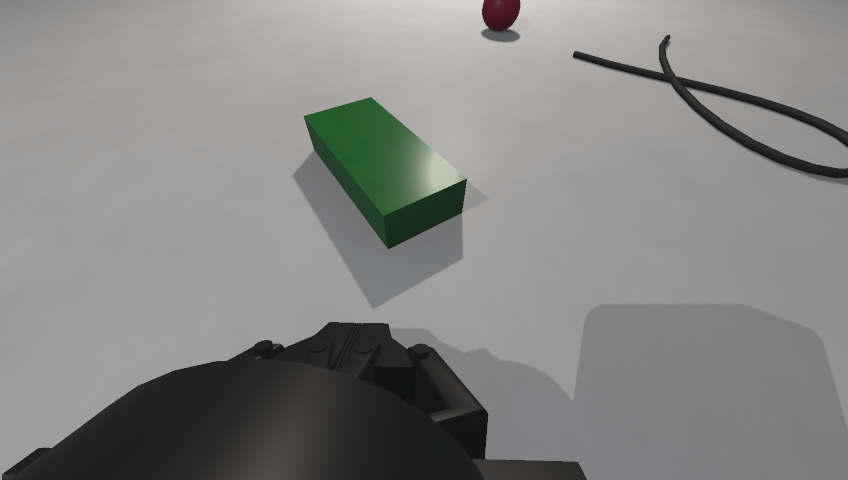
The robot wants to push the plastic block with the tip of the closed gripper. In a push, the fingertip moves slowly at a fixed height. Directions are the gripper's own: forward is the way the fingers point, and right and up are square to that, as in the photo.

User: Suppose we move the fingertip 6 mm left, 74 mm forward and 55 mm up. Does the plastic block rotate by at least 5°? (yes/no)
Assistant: yes
